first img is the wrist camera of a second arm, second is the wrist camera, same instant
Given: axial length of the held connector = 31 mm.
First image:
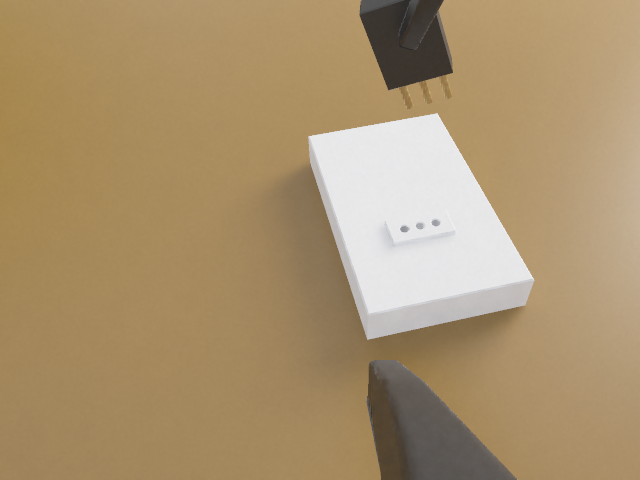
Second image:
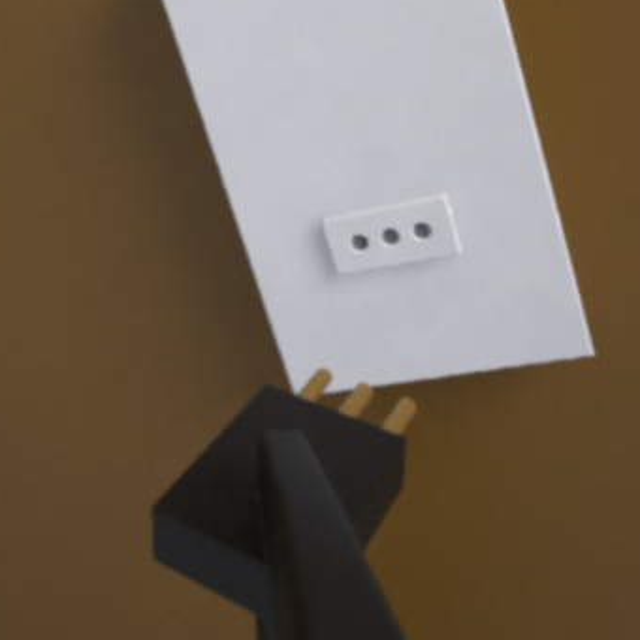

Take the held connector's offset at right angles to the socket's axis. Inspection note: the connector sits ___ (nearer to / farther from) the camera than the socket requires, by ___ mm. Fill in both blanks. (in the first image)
Farther from, 2 mm
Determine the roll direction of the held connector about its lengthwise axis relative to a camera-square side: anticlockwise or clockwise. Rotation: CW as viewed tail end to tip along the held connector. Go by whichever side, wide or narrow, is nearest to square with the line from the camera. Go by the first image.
Clockwise
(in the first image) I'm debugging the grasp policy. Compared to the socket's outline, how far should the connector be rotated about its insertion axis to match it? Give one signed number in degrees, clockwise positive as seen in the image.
-18.6°
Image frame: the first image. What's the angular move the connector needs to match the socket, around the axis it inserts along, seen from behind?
18.6 degrees counterclockwise
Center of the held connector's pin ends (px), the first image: (428, 101)
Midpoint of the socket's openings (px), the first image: (420, 225)
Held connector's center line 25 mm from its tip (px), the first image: (401, 17)
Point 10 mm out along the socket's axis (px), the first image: (422, 202)
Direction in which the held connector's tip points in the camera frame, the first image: [0.38, 0.62, 0.69]
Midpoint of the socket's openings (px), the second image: (390, 237)
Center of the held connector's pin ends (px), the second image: (365, 390)
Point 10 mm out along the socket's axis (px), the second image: (387, 266)
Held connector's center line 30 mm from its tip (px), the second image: (228, 569)
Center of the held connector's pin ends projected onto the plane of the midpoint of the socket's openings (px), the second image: (382, 223)
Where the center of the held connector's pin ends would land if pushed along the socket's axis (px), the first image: (416, 220)
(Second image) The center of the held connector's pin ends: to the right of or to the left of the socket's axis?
Left
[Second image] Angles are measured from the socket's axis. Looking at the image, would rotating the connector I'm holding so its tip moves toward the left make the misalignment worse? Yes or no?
No
